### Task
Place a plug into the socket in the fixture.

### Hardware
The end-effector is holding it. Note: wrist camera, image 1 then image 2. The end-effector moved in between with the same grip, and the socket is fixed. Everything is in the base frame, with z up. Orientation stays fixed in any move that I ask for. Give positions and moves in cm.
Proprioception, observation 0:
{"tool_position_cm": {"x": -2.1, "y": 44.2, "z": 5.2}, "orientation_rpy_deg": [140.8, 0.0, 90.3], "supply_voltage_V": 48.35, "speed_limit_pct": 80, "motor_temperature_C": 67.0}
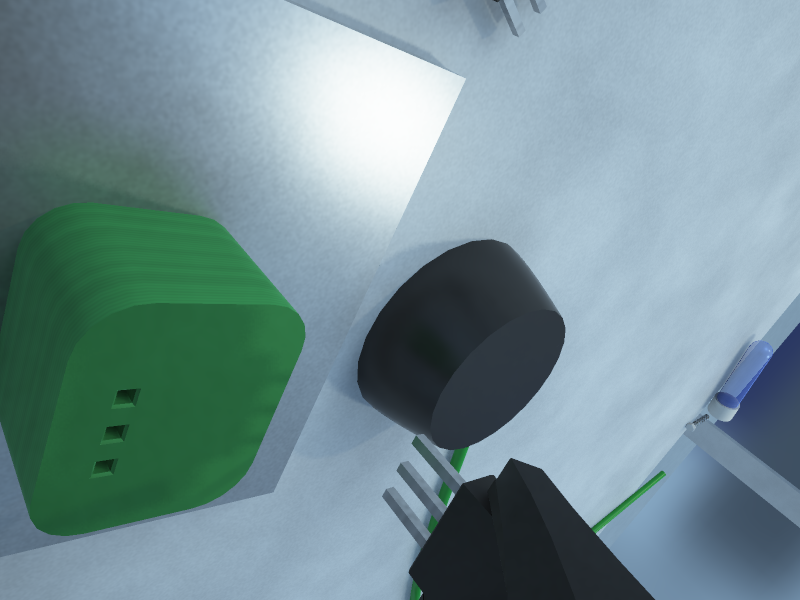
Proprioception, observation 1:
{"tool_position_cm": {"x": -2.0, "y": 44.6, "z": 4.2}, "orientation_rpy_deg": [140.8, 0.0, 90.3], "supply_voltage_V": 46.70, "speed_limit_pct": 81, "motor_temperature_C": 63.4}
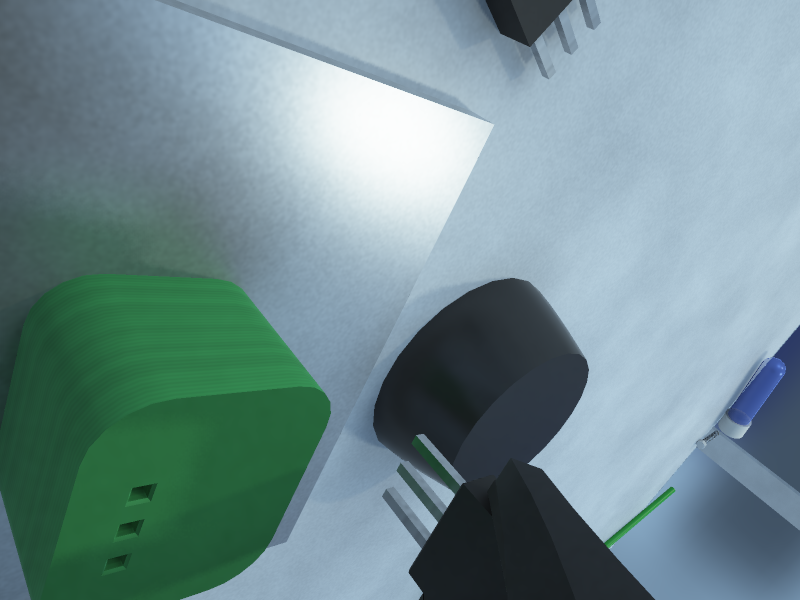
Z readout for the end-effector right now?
4.2 cm
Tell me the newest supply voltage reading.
46.70 V
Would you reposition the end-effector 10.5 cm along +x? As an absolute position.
{"x": 8.5, "y": 44.6, "z": 4.2}
